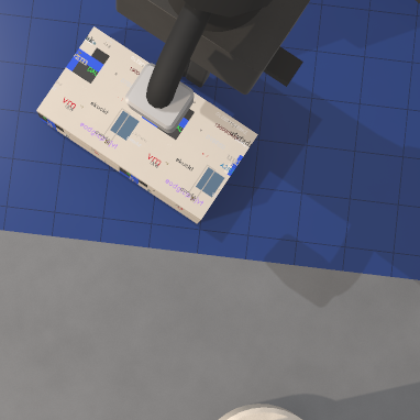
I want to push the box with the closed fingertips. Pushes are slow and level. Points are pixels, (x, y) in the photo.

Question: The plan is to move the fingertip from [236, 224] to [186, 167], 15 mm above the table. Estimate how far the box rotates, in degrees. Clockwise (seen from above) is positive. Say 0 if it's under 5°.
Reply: 0
